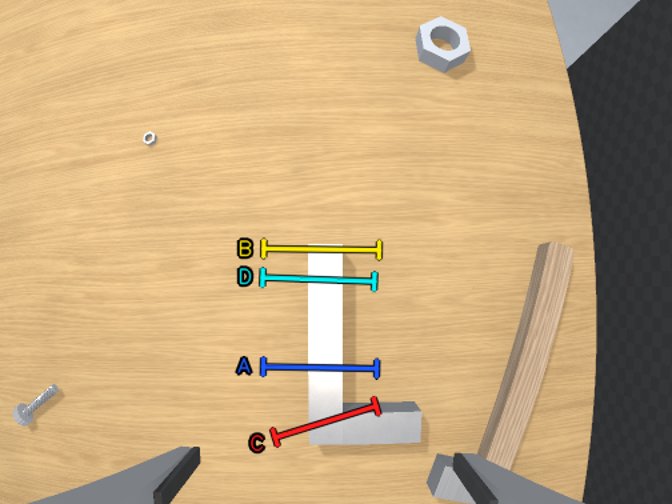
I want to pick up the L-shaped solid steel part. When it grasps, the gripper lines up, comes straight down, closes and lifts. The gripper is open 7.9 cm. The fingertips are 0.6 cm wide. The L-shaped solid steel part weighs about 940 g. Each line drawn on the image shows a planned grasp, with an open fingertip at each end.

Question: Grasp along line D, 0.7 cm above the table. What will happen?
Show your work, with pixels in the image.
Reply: Open fingertips: (262, 277) and (374, 281)
Way in: clear.
The fingers overlap it by 2.1 cm from their tips.
Width at the pads: 2.3 cm
Once gripped, the pads press on it about 5° from head-on.
Weight: about 940 g
Center of mass: (341, 367), 6.2 cm horizontally from the middle of where it's gripped
That's more twist than the pads can resist.
Answer: It swings in the fingers, since they grip too far from its center of mass.
